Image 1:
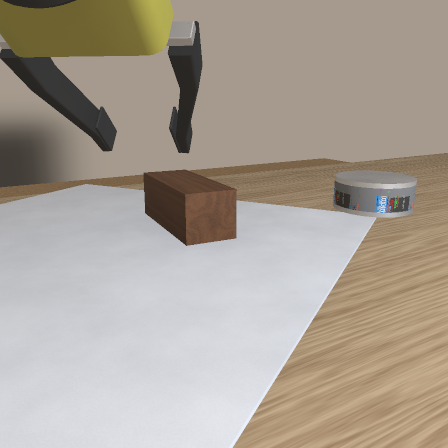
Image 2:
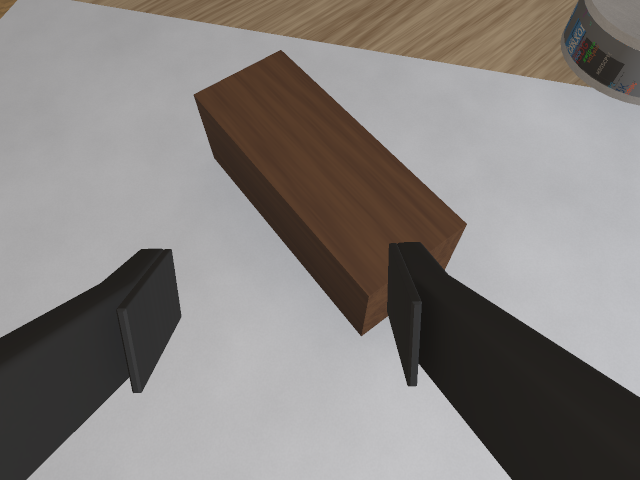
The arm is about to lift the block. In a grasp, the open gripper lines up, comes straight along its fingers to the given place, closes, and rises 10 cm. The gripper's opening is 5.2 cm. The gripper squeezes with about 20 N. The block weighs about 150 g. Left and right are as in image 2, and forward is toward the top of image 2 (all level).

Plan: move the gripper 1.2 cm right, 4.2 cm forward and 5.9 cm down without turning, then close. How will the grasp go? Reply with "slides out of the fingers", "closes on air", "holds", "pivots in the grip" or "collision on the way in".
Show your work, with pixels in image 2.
Open fingertips: [263, 246] and [393, 243]
Their height above the table: 2.7 cm
Way in: a finger hits the block at [406, 268].
Answer: collision on the way in
